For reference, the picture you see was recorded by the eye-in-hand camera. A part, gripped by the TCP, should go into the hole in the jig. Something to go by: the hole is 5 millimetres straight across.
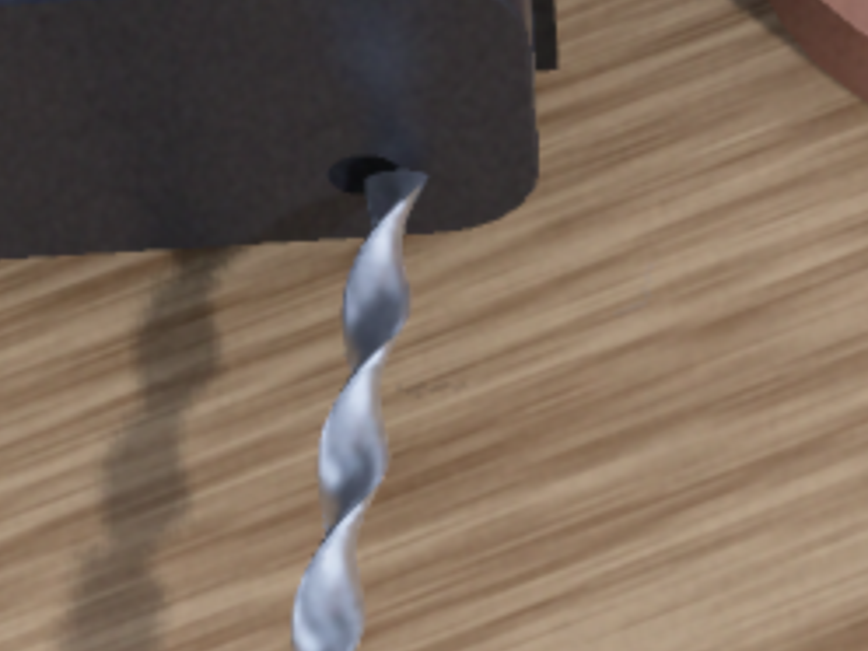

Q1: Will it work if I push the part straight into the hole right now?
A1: Not yet. Tilt the part's back end 8 deg right, pivoting on its leading end. Move the part 2 mm left. Then guide it straight in.
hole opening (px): (364,175)
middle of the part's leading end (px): (396,179)
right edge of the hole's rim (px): (401,174)
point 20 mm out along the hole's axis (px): (366,435)
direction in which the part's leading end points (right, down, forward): [0.12, -0.87, 0.47]
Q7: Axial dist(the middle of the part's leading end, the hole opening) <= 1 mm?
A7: yes
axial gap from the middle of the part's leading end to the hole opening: 0 mm
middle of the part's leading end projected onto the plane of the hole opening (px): (396,174)
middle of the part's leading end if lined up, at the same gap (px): (364,180)
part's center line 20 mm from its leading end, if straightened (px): (400,440)
